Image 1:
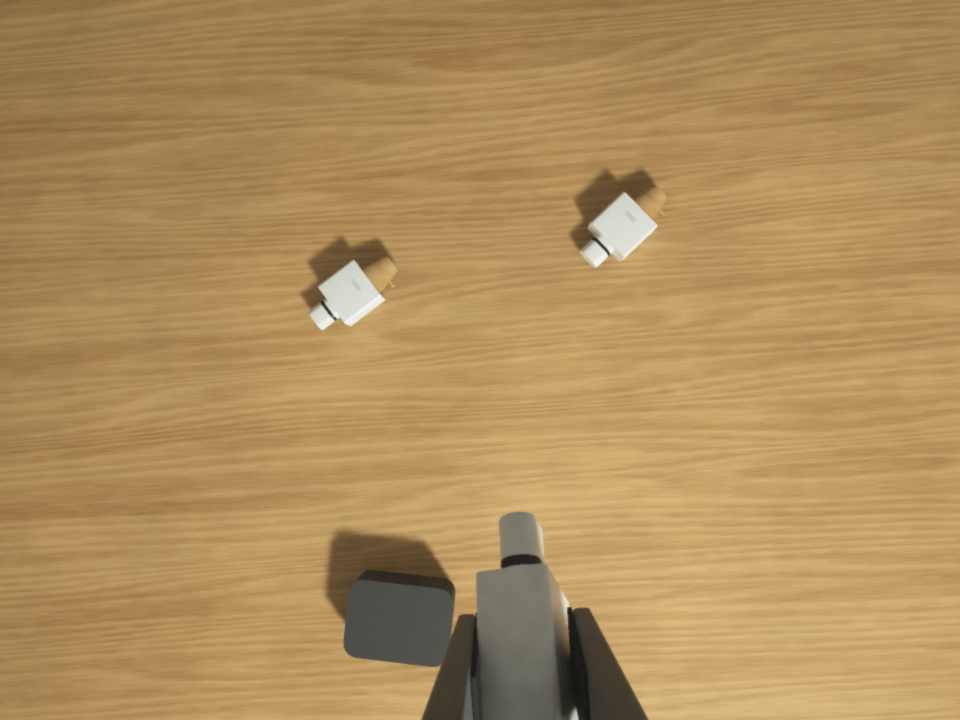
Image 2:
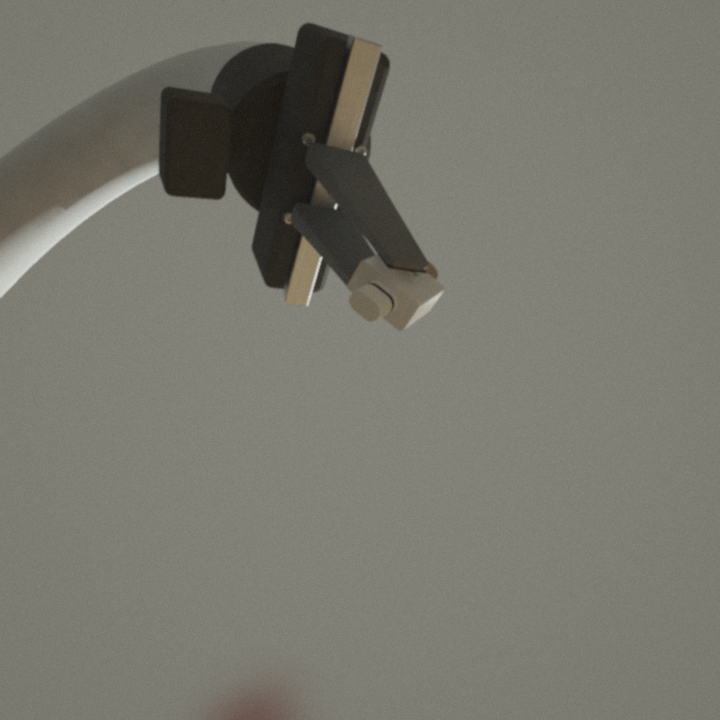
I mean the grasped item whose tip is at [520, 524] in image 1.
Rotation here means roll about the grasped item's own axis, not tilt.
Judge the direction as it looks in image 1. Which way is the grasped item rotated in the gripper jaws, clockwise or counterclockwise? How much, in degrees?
counterclockwise, 11°
